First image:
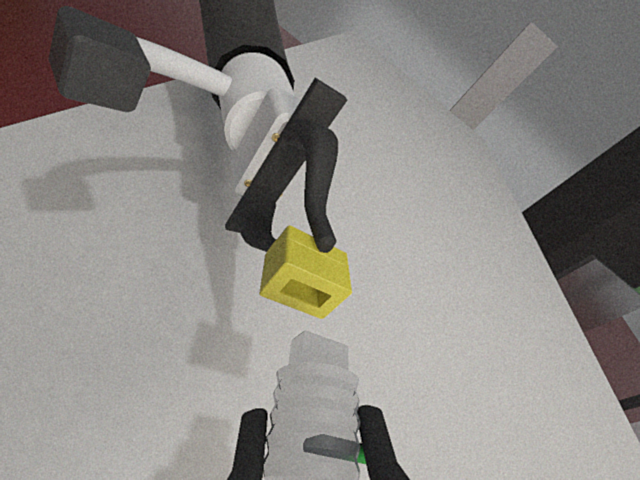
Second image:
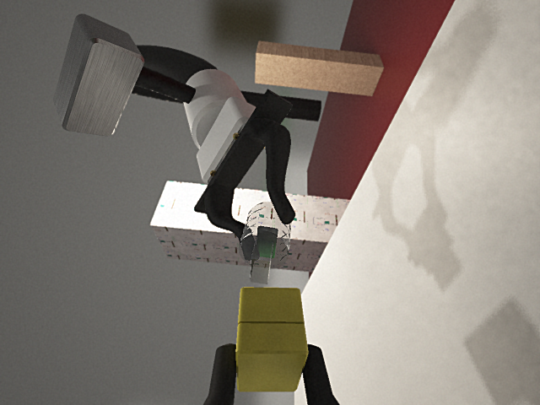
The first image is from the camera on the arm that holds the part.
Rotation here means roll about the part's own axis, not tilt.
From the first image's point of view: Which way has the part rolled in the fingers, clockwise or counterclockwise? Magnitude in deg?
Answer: Clockwise, 28.6 deg

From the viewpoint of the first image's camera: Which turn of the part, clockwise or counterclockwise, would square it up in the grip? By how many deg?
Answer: Counterclockwise, 28.6 deg

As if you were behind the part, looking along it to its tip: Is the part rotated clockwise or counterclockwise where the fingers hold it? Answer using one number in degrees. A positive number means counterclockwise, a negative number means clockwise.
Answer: -28.6
